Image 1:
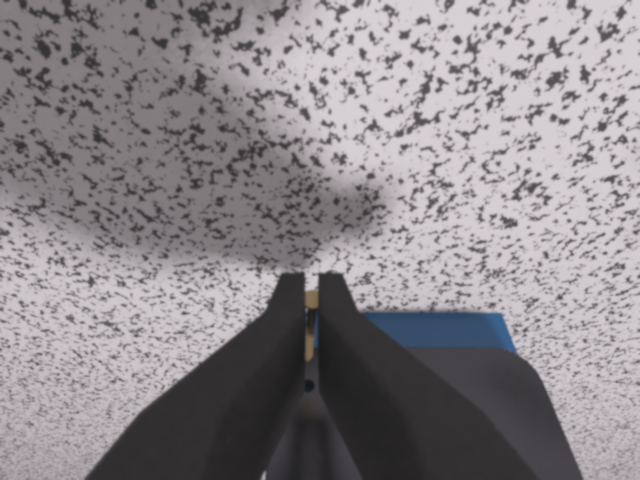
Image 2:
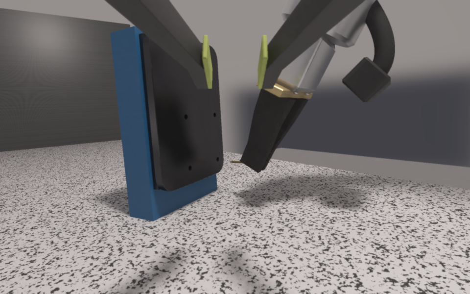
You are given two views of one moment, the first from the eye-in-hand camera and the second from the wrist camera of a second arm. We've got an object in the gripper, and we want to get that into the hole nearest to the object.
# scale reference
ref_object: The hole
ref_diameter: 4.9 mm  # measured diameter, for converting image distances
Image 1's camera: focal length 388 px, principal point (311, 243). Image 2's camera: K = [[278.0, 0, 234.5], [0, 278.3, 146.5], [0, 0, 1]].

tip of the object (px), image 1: (307, 360)
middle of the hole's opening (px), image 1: (308, 385)
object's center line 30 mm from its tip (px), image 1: (311, 311)
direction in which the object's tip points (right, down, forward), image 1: [-0.04, 0.67, 0.74]
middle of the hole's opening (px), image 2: (217, 159)
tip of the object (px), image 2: (229, 161)
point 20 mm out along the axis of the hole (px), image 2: (234, 159)
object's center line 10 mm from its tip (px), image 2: (237, 162)
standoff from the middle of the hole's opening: 1.5 cm
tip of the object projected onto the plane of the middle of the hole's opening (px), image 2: (217, 161)
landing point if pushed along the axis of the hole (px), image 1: (308, 379)

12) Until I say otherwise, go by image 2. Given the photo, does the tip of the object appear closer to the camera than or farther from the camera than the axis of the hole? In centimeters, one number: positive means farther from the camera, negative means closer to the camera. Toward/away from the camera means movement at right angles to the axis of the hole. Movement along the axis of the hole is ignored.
0.0

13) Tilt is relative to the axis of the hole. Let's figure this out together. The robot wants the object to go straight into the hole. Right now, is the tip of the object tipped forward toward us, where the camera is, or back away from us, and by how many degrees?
Back away from us, 3 degrees.

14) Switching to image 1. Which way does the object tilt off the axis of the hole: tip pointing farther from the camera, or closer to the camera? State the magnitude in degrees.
farther, 1 degree
